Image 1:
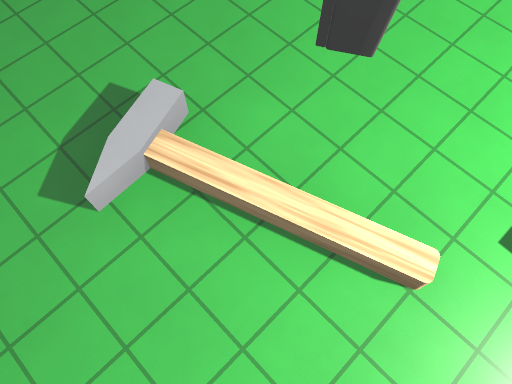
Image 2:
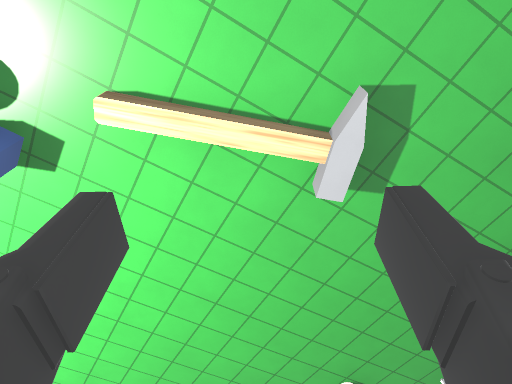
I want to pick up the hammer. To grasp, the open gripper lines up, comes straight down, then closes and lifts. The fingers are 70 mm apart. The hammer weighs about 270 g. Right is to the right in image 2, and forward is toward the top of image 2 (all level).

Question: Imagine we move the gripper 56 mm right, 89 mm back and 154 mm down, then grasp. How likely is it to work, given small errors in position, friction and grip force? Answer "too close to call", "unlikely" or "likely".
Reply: likely
